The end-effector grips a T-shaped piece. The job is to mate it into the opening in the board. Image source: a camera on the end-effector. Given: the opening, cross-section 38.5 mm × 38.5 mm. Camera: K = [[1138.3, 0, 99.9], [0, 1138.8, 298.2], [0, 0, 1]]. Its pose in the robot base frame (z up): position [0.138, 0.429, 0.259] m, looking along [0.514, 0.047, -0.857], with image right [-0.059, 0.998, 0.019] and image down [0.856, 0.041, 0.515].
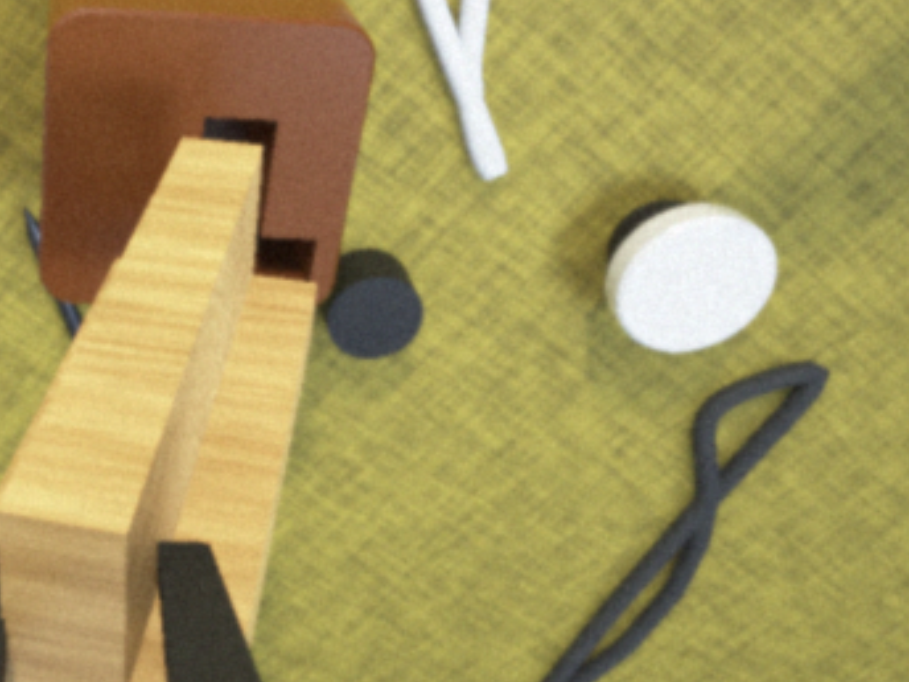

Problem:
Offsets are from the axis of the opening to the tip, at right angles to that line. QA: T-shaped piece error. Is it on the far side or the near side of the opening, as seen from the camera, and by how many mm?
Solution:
Near side, 7.5 mm

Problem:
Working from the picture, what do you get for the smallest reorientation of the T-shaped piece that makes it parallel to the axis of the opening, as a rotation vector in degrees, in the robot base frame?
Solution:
[-16, -1, 0]

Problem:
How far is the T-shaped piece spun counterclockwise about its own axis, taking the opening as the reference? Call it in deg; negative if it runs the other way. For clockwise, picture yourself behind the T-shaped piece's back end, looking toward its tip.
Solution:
3

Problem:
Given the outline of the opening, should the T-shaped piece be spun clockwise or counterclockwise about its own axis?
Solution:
Clockwise

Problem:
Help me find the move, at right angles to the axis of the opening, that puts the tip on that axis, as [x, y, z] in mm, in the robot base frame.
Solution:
[5.9, 6.1, 0.0]

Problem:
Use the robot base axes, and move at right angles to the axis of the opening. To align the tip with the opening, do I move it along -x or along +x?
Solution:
+x

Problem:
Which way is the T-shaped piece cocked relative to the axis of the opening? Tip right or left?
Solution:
Right

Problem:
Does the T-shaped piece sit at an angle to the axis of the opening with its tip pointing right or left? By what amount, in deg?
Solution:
15° right

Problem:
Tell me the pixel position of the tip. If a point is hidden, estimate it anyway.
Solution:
[216, 237]

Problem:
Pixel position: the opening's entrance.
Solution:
[230, 206]

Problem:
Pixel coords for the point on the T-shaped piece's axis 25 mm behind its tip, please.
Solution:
[190, 306]

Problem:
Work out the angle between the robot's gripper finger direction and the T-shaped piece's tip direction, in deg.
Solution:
16

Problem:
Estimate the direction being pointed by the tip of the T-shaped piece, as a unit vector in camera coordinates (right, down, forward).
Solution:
[0.26, -0.50, 0.82]

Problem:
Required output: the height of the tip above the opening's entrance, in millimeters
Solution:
25.3

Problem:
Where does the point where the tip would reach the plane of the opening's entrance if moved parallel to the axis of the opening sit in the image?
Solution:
[203, 178]
